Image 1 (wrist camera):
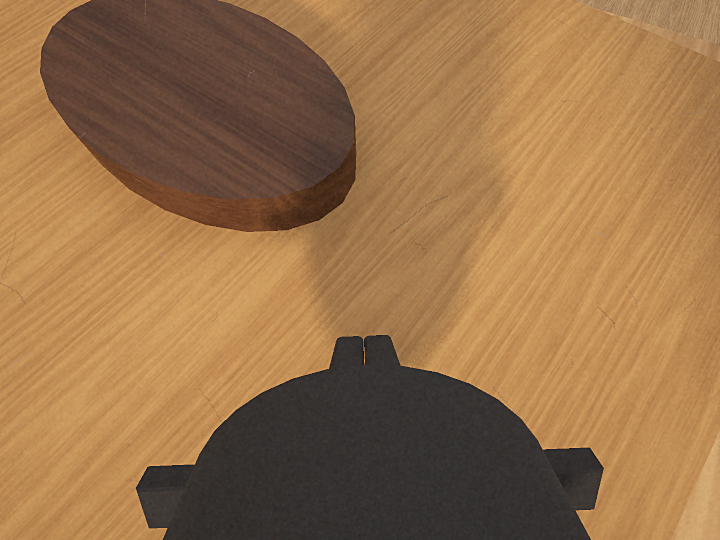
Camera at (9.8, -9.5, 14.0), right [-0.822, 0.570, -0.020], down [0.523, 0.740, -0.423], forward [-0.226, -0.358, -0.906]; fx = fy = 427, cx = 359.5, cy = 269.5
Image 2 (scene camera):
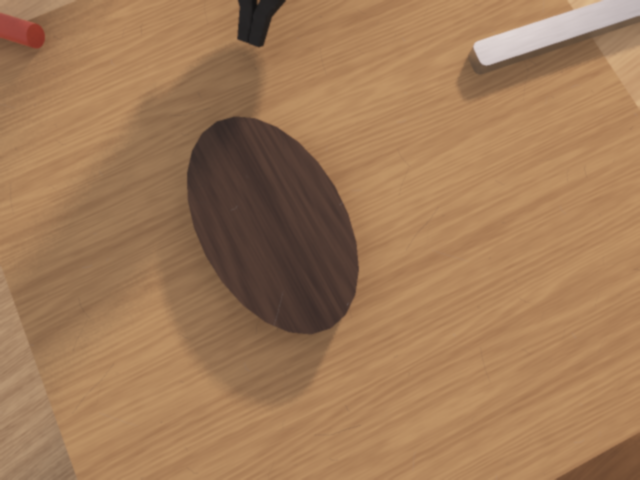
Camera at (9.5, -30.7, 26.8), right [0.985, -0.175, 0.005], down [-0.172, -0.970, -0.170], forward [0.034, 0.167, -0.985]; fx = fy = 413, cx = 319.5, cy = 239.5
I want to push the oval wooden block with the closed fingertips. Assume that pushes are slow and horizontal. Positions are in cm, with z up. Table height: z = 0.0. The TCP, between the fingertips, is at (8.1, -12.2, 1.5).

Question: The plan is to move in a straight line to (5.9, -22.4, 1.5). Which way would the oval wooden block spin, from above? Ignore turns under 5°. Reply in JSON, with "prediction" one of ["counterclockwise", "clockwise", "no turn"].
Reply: {"prediction": "counterclockwise"}

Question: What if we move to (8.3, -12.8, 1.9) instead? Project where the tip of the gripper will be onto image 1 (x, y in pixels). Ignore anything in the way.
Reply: (345, 335)

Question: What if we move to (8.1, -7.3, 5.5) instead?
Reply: (524, 521)

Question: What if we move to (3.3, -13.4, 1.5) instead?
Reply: (461, 240)
